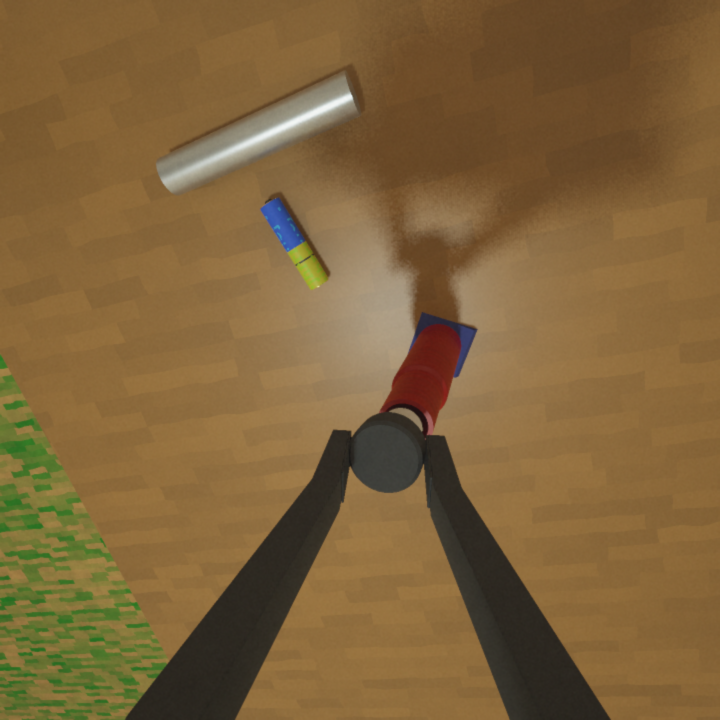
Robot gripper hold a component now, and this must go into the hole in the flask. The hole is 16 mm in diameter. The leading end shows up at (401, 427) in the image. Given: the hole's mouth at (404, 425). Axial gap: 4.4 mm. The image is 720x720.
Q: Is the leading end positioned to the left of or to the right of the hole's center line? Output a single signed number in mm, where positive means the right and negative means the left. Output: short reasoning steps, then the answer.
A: Leading end at (401, 427), hole at (404, 425)
Gap along the axis ≈ 4.4 mm
Pushed straight in, it lands at (404, 421)
Its miss has a component of 1.4 px to the left
Scale that way ≈ 3.02 px/mm
Offset = 1.4 / 3.02 = 0.5 mm
Answer: -0.5
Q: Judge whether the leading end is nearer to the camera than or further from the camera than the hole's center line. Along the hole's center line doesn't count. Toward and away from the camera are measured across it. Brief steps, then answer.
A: Leading end at (401, 427), hole at (404, 425)
Gap along the axis ≈ 4.4 mm
Pushed straight in, it lands at (404, 421)
Its miss has a component of 3.1 px nearer to the camera
Scale that way ≈ 2.61 px/mm
Offset = 3.1 / 2.61 = 1.2 mm
Answer: nearer
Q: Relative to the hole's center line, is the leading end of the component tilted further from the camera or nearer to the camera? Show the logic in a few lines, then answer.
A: Leading end at (401, 427)
20 mm back along its center line: (388, 450)
If it were straight, that would be at (387, 460)
The difference has a component of 9.0 px nearer to the camera
At about 2.94 px/mm, that's 9.0 / 2.94 = 3.1 mm
Its rear end leans asin(3.1 / 20) = 9° that way, so its leading end points further from the camera
Answer: further
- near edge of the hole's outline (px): (413, 405)
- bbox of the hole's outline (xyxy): [381, 403, 428, 446]
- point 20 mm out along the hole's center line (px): (391, 456)
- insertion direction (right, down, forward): [0.27, -0.34, 0.90]
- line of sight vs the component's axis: 22 degrees
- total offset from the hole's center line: 1.3 mm
